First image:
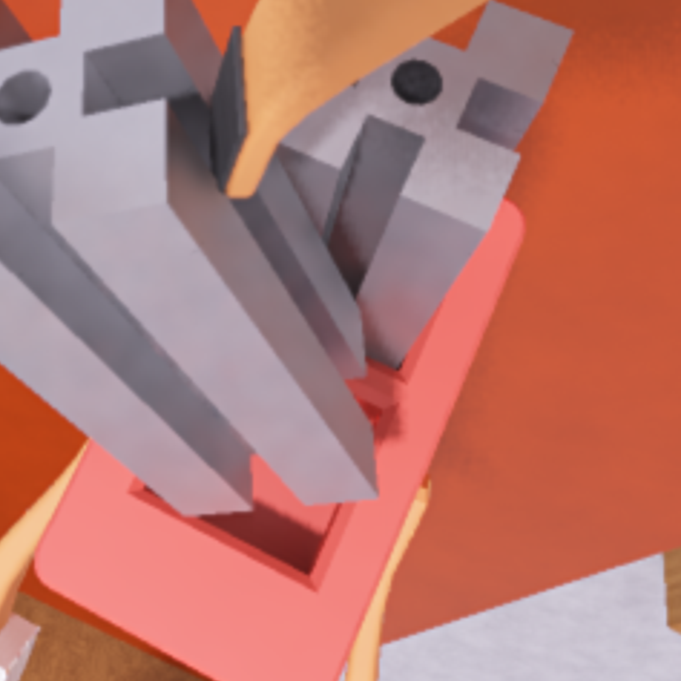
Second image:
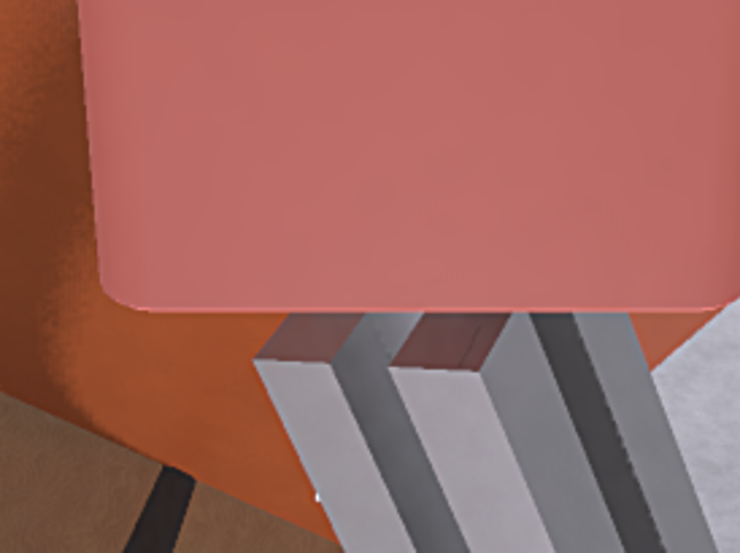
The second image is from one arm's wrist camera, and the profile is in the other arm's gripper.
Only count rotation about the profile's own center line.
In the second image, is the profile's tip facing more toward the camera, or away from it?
Toward
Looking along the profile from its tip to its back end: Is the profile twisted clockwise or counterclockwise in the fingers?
Counterclockwise
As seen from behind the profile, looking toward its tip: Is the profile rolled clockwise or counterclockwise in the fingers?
Clockwise
